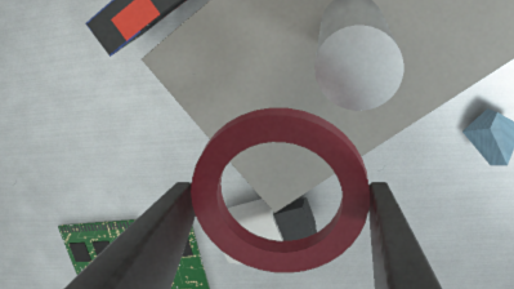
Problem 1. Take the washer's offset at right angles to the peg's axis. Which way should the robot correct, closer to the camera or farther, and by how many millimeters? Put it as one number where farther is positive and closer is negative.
-25.9 mm

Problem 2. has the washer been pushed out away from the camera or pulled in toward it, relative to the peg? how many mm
pushed out away from the camera, 25.9 mm

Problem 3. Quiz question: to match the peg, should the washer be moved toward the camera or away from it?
Toward it

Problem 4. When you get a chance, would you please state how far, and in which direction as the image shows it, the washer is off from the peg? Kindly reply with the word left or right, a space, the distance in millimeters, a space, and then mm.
left 16.6 mm
